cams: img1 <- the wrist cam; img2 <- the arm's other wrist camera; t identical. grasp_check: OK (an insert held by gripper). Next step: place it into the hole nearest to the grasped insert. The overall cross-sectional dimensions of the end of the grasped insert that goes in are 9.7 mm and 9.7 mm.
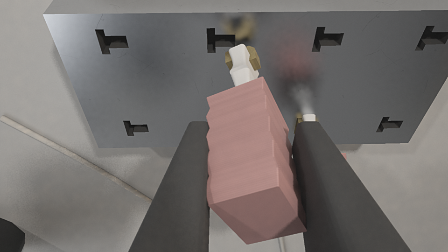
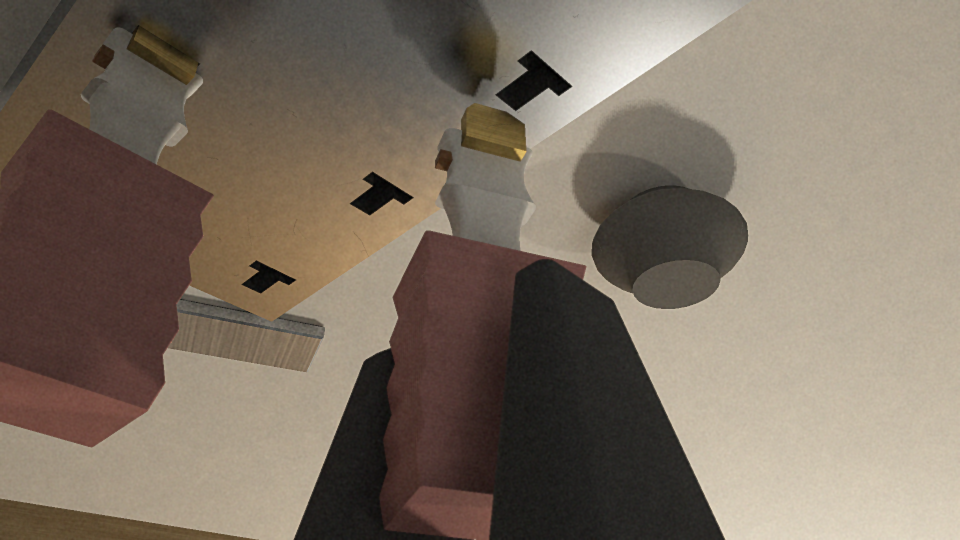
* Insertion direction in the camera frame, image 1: [-0.02, -0.71, 0.70]
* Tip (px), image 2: x=484, y=119
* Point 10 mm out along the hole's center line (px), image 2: x=531, y=130
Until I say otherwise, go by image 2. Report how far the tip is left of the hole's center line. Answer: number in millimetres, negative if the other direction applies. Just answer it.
7.2
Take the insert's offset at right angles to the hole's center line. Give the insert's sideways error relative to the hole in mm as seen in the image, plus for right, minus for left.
-7.2 mm
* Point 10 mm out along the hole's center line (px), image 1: x=221, y=57
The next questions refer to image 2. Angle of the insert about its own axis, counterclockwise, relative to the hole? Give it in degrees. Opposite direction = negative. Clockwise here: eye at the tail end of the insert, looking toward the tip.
25
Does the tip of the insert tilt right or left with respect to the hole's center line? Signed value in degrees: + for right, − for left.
0
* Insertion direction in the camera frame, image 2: [0.00, -0.81, 0.59]
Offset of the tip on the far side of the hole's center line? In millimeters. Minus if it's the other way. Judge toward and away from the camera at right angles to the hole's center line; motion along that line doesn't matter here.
3.4
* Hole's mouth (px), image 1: x=221, y=40
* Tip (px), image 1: x=243, y=51
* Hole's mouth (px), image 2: x=528, y=86
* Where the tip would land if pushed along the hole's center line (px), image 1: x=242, y=45
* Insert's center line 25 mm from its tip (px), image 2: x=486, y=241
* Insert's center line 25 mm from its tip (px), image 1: x=248, y=98
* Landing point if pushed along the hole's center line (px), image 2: x=484, y=104
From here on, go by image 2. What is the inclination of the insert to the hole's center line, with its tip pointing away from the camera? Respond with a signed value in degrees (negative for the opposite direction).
0
